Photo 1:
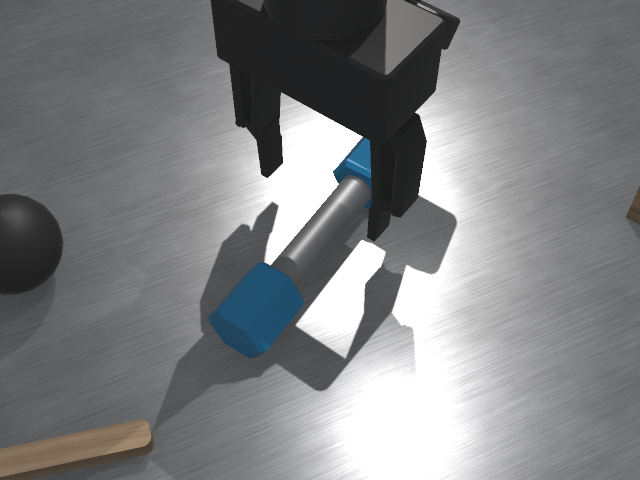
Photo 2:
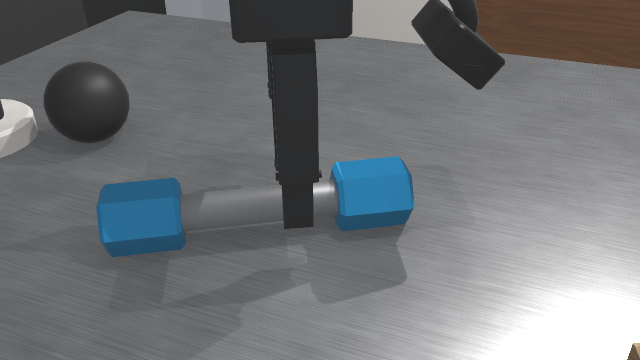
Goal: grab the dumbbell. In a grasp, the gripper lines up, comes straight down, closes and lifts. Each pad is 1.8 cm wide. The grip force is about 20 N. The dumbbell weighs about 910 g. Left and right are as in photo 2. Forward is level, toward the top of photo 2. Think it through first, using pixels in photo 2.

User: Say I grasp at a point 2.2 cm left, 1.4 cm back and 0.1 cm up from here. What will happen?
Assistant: Open fingertips: (257, 162) and (260, 234)
Their height above the table: 2.7 cm
Way in: clear.
The fingers overlap it by 0.6 cm from their tips.
They meet a corner or a slope.
That's too steep for friction to hold.
Answer: It slips out of the fingers as they lift.
